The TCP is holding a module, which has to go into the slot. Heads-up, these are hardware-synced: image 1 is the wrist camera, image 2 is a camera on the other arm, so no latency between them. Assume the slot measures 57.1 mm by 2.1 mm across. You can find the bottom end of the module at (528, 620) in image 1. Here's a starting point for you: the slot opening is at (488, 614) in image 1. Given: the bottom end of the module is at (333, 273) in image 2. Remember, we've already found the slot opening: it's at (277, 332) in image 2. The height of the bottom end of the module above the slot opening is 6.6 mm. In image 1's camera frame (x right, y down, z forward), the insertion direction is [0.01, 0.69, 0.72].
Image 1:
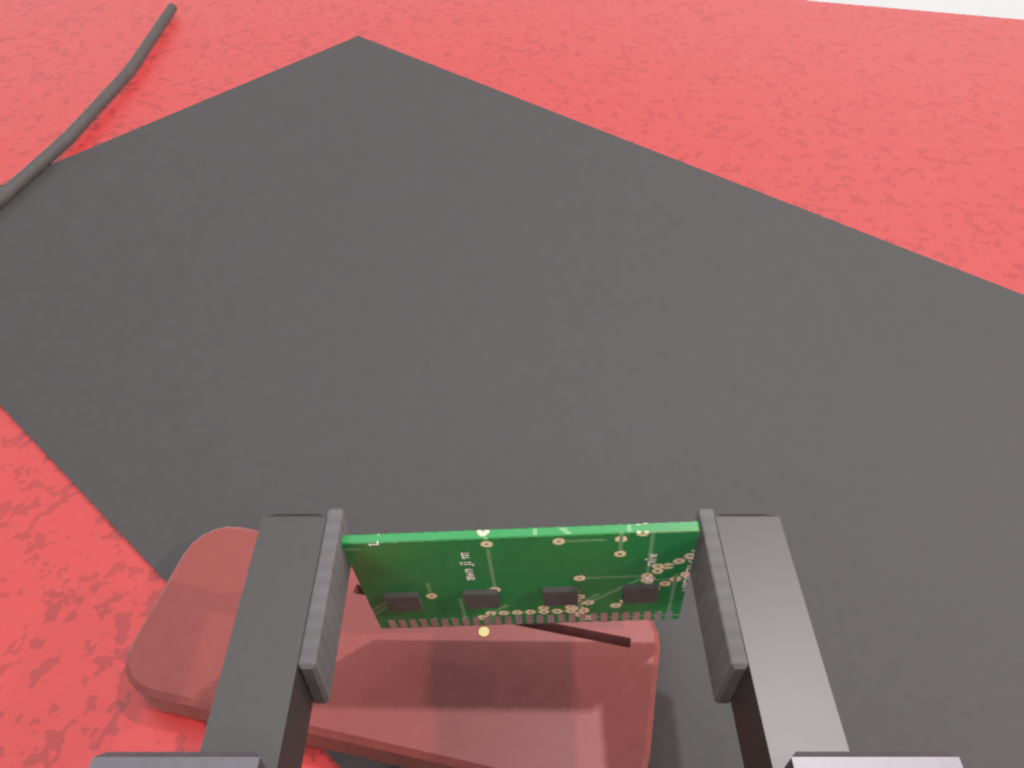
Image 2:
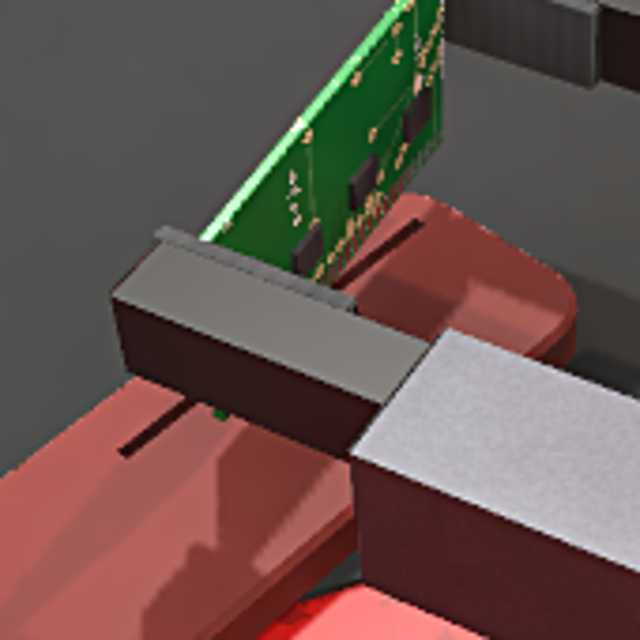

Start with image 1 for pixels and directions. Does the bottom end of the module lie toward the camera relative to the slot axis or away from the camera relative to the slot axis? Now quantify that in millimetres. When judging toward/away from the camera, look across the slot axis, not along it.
5 mm toward
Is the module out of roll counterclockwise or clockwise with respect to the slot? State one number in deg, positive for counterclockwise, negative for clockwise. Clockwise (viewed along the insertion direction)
12.5
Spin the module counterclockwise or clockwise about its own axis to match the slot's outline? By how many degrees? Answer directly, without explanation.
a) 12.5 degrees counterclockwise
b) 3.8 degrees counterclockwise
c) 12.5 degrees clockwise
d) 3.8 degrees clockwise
c
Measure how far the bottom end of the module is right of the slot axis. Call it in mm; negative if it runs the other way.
8
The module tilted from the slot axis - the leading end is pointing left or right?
Right
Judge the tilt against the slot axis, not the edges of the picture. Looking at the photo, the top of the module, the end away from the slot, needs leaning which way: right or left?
right
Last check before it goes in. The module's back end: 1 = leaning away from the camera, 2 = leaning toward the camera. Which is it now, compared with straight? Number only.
2
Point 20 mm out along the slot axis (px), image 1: (485, 562)
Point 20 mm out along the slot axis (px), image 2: (264, 226)
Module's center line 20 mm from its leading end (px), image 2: (327, 173)
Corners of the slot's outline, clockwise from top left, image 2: (118, 449), (412, 219), (423, 226), (129, 457)
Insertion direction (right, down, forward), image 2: [0.01, 0.65, 0.76]
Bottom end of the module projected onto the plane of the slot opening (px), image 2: (337, 307)
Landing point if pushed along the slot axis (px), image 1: (528, 636)
